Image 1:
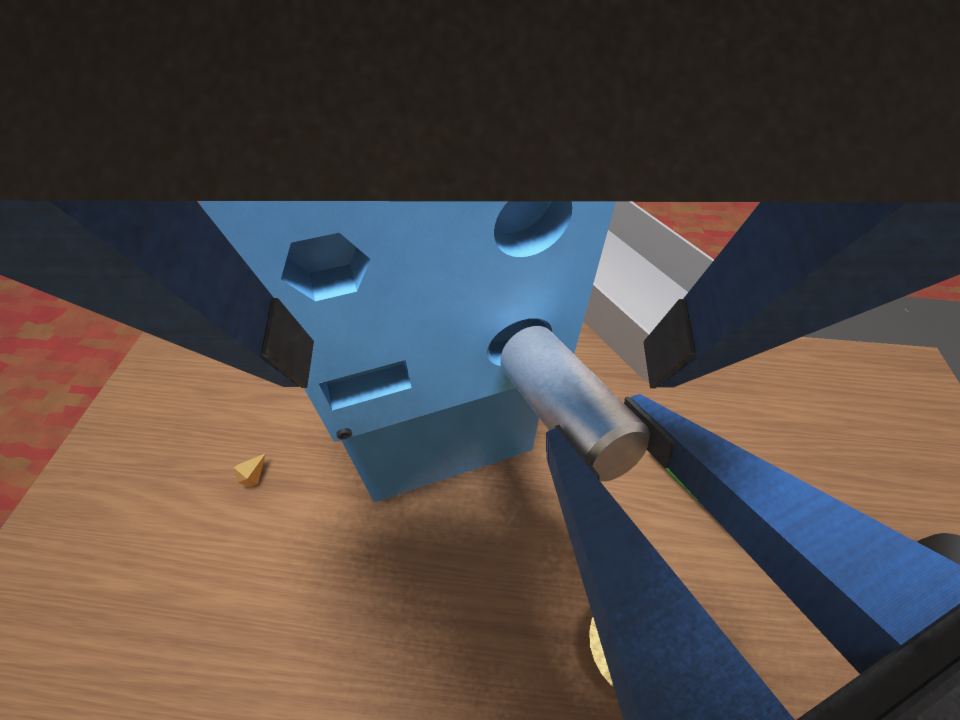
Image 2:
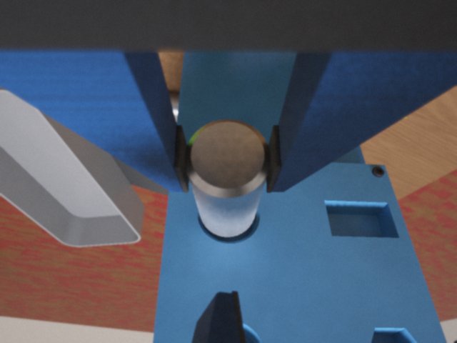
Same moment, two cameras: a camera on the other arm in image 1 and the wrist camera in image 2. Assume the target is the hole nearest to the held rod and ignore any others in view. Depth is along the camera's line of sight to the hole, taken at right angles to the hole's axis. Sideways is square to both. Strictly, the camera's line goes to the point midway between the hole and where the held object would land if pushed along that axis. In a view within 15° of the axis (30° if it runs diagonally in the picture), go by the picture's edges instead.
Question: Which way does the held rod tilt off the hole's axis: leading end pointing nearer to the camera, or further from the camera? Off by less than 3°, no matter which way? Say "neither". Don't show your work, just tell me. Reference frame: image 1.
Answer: Further
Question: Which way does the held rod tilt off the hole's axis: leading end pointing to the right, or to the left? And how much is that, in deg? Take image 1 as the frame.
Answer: 10° left
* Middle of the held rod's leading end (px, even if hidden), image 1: (525, 350)
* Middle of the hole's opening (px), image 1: (519, 343)
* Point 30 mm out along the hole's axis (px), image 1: (551, 403)
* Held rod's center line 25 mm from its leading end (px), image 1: (558, 387)
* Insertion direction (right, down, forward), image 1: [-0.33, -0.75, 0.57]
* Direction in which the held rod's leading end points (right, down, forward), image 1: [-0.40, -0.55, 0.73]
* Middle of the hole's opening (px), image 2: (228, 214)
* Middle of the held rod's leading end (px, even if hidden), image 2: (227, 210)
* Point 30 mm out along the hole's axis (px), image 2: (235, 176)
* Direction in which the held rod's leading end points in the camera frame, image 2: [0.00, 0.36, 0.93]
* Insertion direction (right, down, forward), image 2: [-0.09, 0.59, 0.80]
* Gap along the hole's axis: 3.9 mm
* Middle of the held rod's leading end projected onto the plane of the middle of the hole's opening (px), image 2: (226, 214)
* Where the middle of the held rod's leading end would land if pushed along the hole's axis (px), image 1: (522, 342)
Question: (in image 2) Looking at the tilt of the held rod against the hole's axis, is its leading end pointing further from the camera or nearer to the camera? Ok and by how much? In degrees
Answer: 15° further
